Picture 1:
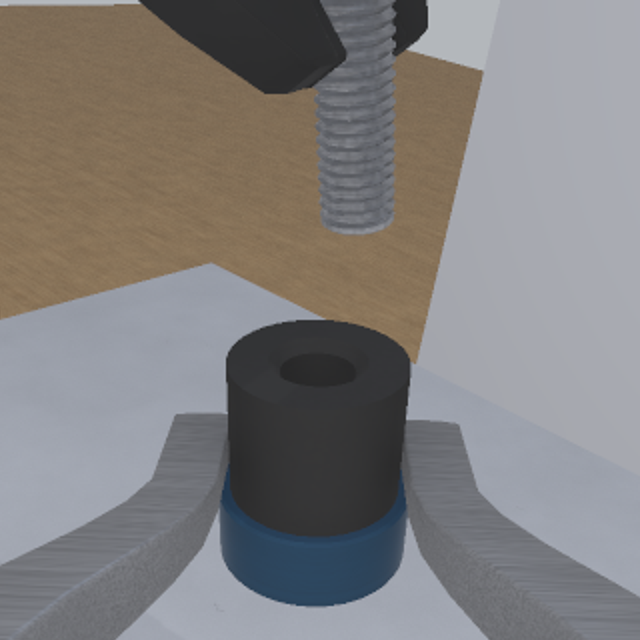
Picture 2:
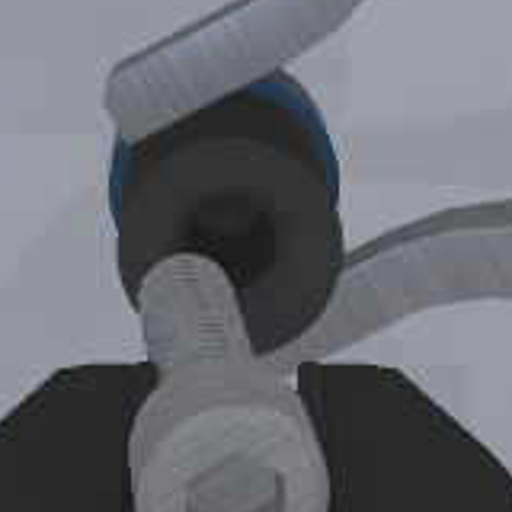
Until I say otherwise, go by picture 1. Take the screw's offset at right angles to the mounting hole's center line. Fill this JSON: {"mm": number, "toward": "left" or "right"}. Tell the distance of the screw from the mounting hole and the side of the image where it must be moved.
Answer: {"mm": 3.5, "toward": "left"}
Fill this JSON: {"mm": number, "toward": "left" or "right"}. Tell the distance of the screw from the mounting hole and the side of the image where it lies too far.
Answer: {"mm": 3.5, "toward": "right"}
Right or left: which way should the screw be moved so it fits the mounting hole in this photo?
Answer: left
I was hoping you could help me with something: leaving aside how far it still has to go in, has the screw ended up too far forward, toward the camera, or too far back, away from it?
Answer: back
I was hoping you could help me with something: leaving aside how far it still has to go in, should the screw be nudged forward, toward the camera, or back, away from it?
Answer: forward
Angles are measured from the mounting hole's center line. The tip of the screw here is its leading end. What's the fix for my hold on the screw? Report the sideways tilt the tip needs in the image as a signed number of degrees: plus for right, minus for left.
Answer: -5°
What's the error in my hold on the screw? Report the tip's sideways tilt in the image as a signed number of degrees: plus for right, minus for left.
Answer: 5°
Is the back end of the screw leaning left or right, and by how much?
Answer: Left, 5°
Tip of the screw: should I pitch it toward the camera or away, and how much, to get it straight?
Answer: Toward, 4°
